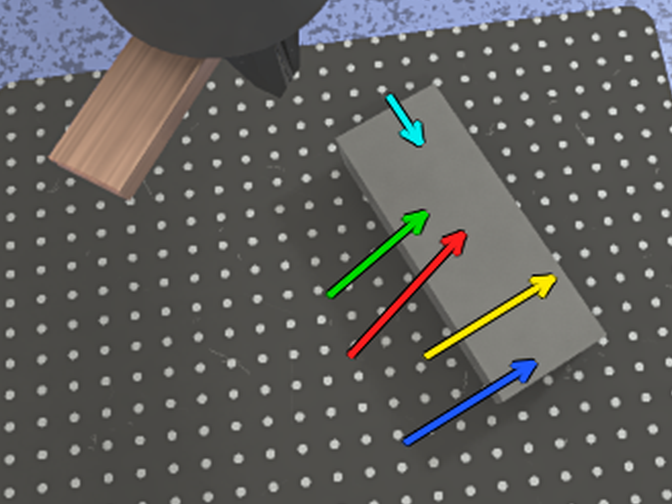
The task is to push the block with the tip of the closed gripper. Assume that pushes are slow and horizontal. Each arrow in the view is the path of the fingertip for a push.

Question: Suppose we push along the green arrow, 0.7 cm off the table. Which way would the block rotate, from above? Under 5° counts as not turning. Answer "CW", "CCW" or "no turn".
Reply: CW
